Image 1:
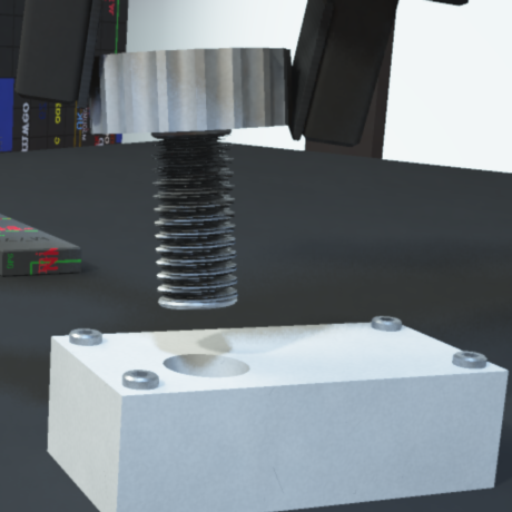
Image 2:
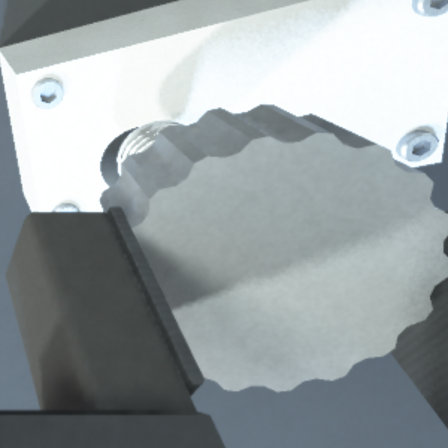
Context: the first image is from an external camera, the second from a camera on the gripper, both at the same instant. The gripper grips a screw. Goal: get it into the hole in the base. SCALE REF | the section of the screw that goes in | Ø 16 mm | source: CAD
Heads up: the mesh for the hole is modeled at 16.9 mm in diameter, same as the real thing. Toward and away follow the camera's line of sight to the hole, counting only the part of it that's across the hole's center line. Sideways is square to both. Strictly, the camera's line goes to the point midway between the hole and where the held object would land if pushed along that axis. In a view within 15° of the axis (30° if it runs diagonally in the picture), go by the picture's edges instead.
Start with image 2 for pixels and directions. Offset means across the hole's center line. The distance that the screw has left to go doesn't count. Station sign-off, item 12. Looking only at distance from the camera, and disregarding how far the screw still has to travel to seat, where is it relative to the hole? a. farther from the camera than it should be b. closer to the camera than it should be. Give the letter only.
b

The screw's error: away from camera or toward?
Toward the camera.

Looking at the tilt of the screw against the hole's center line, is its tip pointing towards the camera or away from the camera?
Away

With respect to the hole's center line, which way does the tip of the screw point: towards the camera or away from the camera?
Away
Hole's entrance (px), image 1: [206, 365]
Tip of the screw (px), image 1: [198, 303]
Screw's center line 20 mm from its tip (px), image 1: [194, 200]
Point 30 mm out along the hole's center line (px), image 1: [216, 210]
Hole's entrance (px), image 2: [139, 161]
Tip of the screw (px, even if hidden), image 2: [157, 156]
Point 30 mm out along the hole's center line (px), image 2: [201, 228]
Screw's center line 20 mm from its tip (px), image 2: [194, 193]
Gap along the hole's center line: 10.9 mm
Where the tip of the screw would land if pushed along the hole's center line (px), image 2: [138, 136]
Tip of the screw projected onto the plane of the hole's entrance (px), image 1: [194, 357]
